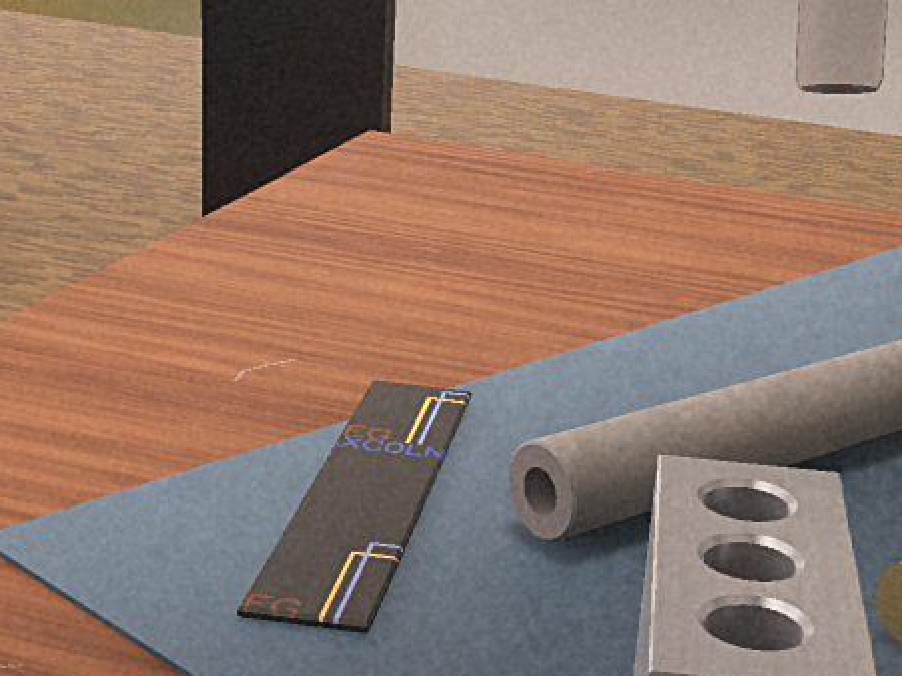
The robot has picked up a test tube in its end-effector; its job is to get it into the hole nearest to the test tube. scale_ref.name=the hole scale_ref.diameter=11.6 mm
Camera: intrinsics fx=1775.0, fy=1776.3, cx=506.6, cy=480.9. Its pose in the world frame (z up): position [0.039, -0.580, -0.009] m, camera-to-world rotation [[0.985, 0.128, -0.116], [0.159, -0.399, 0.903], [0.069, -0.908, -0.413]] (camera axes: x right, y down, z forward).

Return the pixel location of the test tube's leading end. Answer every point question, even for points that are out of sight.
[838, 89]
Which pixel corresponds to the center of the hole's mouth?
[754, 621]
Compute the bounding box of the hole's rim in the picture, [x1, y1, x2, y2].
[704, 597, 804, 646]
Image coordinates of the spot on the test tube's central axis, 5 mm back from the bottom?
[841, 38]
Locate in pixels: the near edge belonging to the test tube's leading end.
[837, 94]
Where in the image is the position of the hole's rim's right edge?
[804, 629]
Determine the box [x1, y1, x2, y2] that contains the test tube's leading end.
[798, 84, 878, 94]
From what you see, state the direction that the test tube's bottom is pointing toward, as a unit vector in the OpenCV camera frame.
[0.01, 0.94, 0.34]
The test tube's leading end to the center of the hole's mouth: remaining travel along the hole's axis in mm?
61.3 mm
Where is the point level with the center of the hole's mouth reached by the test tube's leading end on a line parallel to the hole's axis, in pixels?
[760, 621]
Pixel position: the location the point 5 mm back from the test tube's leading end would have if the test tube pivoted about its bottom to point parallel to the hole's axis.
[845, 39]
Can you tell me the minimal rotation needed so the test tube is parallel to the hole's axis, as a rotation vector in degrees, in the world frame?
[4, 5, 0]
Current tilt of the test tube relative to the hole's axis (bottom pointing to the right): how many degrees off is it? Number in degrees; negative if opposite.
5
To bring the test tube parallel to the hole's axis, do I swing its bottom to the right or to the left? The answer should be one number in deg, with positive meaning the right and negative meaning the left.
-5
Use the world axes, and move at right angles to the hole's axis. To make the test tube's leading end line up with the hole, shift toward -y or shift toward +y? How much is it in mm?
0.1 mm -y
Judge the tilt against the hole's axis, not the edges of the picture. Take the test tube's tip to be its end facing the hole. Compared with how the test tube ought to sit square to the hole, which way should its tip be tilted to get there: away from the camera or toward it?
Away from the camera
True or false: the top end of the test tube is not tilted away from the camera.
False
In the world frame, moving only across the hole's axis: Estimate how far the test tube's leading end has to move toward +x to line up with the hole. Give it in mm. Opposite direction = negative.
-0.7
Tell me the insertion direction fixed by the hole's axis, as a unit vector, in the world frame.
[0.00, 0.00, -1.00]
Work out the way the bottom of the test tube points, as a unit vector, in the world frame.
[0.09, -0.07, -0.99]
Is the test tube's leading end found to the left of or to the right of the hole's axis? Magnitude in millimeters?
0.7 mm right
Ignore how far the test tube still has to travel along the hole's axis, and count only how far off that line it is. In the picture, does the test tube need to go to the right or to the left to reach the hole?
It needs to go to the left.
